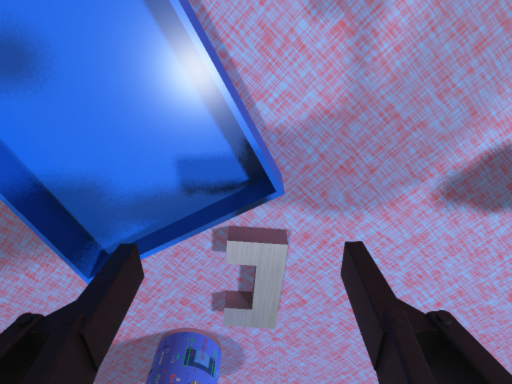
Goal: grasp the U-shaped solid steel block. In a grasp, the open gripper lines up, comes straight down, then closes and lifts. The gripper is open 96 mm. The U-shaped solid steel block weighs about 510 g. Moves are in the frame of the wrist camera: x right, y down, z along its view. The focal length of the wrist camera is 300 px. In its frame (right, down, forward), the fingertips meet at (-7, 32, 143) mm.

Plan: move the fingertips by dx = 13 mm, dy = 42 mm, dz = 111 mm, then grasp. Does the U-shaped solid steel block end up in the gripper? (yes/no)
yes
